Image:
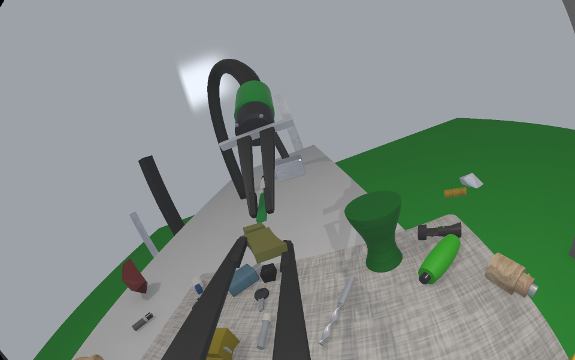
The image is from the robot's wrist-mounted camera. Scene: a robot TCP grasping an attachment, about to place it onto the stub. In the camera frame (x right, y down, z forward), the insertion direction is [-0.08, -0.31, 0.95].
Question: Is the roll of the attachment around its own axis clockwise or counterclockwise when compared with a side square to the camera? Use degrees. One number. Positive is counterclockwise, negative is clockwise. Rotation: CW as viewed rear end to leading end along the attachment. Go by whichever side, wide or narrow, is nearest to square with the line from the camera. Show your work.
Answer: Across its leading end, its midline runs from (244, 233) to (262, 228)
Square to the camera, that would run from (245, 237) to (261, 224)
So it's rolled about 23° clockwise
Answer: -23

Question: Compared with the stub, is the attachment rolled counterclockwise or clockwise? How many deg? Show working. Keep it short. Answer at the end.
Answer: Across its leading end, its midline runs from (244, 233) to (262, 228)
Matched to the stub, that would run from (245, 236) to (262, 225)
So it's rolled about 15° clockwise
Answer: Clockwise, 15°

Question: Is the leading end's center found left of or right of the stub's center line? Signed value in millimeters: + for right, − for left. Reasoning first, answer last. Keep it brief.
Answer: Leading end at (253, 230), stub at (261, 220)
Gap along the axis ≈ 14.2 mm
Pushed straight on, it lands at (254, 222)
Its miss has a component of 6.2 px left
Scale that way ≈ 1.11 px/mm
Offset = 6.2 / 1.11 = 5.6 mm
Answer: -5.6

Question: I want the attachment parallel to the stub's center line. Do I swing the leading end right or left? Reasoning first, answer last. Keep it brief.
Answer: Leading end at (253, 230)
30 mm back along its center line: (265, 245)
If it were straight, that would be at (250, 252)
The difference has a component of 14.0 px right
At about 1.4 px/mm, that's 14.0 / 1.4 = 10.0 mm
Its rear end leans asin(10.0 / 30) = 19° that way, so its leading end points left
Answer: Right

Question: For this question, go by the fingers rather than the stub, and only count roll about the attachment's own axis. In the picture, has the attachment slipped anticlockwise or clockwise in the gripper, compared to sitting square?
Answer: anticlockwise

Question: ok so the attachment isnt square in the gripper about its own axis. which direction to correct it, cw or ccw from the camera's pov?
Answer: cw

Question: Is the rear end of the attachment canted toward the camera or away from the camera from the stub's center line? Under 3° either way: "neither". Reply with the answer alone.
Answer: Toward

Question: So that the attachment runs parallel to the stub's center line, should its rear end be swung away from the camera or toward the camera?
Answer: Away
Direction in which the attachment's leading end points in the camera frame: [-0.44, -0.14, 0.89]
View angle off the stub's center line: 29°
